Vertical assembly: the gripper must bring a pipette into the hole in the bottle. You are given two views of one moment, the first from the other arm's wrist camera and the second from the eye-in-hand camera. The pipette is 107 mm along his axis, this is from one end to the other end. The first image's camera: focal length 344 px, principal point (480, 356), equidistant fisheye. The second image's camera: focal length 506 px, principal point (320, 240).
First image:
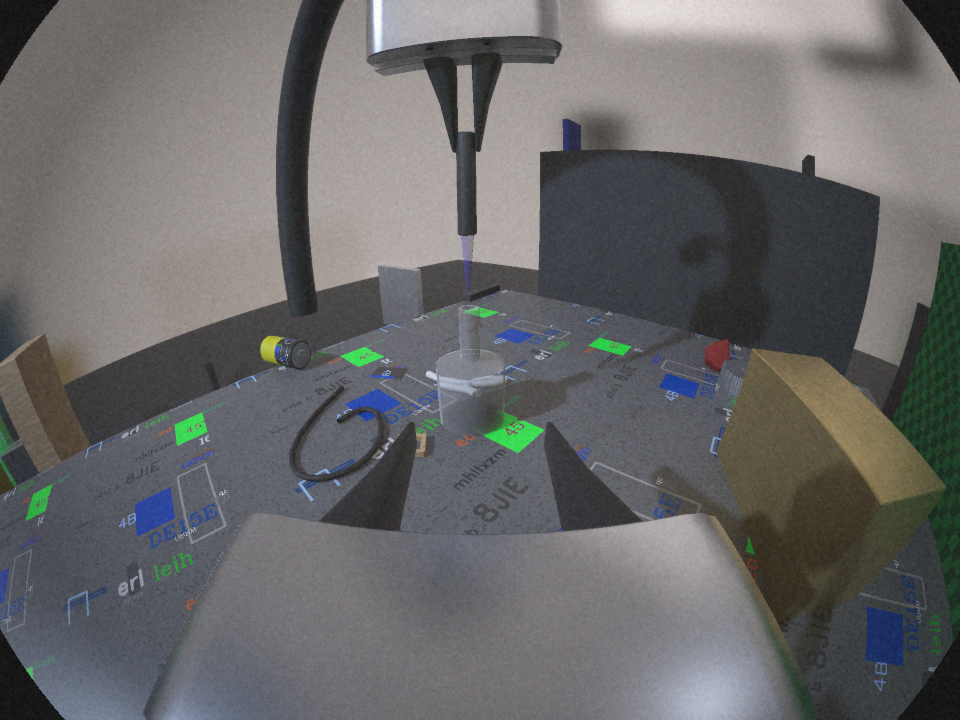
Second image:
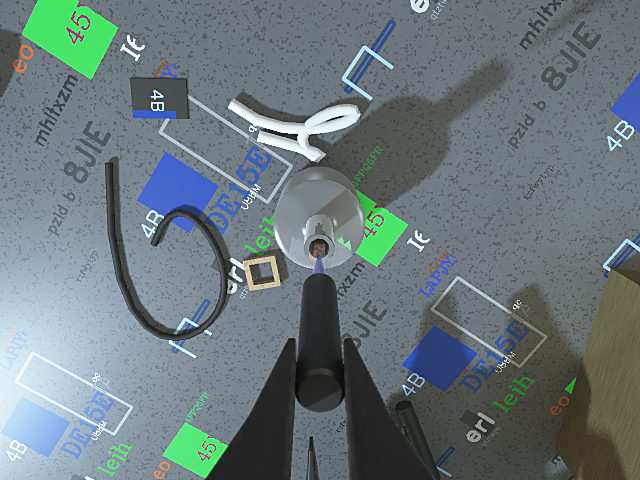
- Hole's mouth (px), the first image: (468, 307)
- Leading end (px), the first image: (468, 289)
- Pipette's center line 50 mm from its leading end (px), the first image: (467, 216)
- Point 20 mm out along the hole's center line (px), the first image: (468, 279)
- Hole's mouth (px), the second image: (319, 248)
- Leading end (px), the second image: (319, 256)
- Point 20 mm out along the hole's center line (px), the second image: (319, 262)
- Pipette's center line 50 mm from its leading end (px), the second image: (319, 301)
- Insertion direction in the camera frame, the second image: [0.00, -0.28, 0.96]
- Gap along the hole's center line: 12.8 mm
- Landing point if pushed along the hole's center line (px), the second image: (319, 248)
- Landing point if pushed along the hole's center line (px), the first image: (468, 307)
